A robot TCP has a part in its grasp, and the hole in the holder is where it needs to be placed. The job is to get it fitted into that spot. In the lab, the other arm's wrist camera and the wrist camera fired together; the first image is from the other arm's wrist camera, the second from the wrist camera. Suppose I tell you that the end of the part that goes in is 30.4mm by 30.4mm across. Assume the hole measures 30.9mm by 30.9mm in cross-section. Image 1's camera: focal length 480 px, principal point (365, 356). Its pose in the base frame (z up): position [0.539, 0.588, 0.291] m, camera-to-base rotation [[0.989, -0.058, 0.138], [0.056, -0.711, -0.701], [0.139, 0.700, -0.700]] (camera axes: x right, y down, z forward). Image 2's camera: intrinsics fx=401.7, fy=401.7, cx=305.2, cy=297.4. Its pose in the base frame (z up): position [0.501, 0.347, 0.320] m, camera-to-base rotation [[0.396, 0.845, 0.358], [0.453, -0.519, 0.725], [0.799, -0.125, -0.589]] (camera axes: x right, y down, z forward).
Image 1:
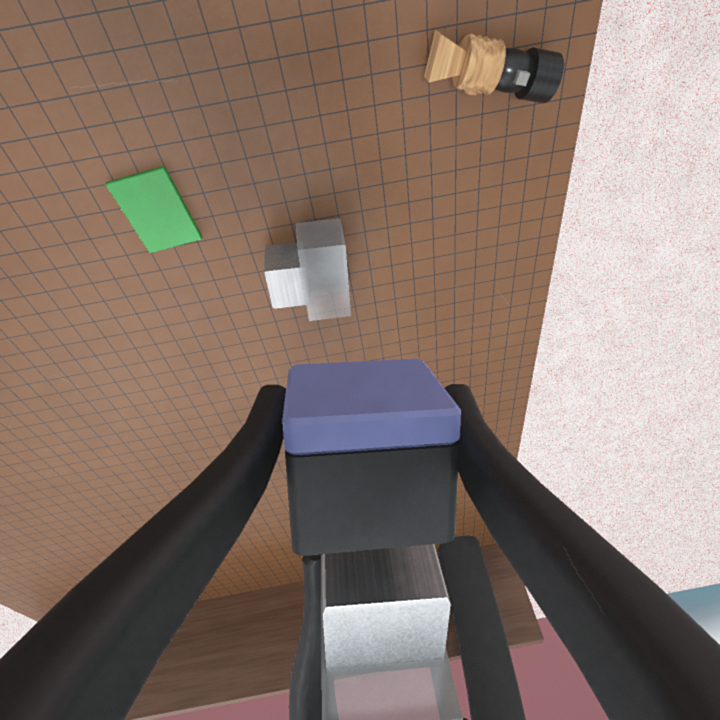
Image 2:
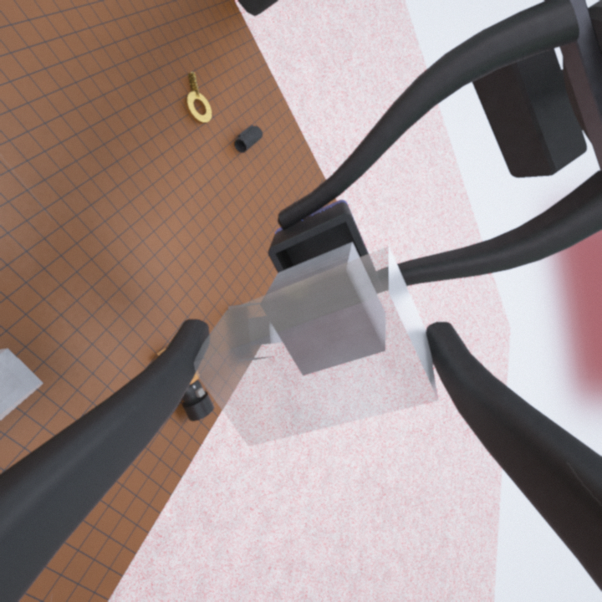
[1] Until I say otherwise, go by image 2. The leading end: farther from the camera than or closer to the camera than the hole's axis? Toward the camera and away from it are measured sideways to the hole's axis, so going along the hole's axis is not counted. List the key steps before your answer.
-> Image 2: leading end at (332, 291), hole at (325, 271)
Image 1: leading end at (380, 552), hole at (366, 502)
Let g be the gap along the axis, d the offset away from image 2's camera, and s the offset to the right in image 2
s ≈ 2.0 mm
In image 2 it looks 7.7 mm out along the axis: 0.34 g + 0.94 d - 0.02 s = 7.7
In image 1 it looks 12.9 mm out along the axis: 0.83 g - 0.25 d + 0.5 s = 12.9
Solving: g = 15.2 mm, d = 2.7 mm
=> Farther

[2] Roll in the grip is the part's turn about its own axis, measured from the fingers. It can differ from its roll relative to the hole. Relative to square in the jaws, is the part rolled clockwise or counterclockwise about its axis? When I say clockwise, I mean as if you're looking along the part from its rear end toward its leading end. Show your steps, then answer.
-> Across its leading end, its midline runs from (299, 303) to (367, 277)
Square in the fingers, that would run from (294, 288) to (371, 294)
So it's rolled about 27° counterclockwise
=> Counterclockwise

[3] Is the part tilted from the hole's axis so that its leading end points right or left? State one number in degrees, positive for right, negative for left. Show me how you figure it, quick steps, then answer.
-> Leading end at (332, 291)
50 mm back along its center line: (309, 374)
If it were straight, that would be at (338, 364)
The difference has a component of 29.4 px left
At about 3.76 px/mm, that's 29.4 / 3.76 = 7.8 mm
Its rear end leans asin(7.8 / 50) = 9° that way, so its leading end points right
=> +9

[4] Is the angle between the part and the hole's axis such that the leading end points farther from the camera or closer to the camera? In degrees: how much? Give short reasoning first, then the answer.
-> Leading end at (332, 291)
50 mm back along its center line: (309, 374)
If it were straight, that would be at (338, 364)
The difference has a component of 10.1 px farther from the camera
At about 3.18 px/mm, that's 10.1 / 3.18 = 3.2 mm
Its rear end leans asin(3.2 / 50) = 4° that way, so its leading end points closer to the camera
=> Closer, 4°
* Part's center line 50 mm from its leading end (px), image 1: (378, 667)
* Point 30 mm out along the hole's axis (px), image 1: (368, 597)
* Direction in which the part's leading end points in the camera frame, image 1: [0.00, -0.89, -0.45]
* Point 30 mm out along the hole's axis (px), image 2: (327, 301)
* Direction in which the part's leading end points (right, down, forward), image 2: [0.18, -0.46, 0.87]
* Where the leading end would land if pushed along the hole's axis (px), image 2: (331, 277)
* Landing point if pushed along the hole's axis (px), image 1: (379, 503)
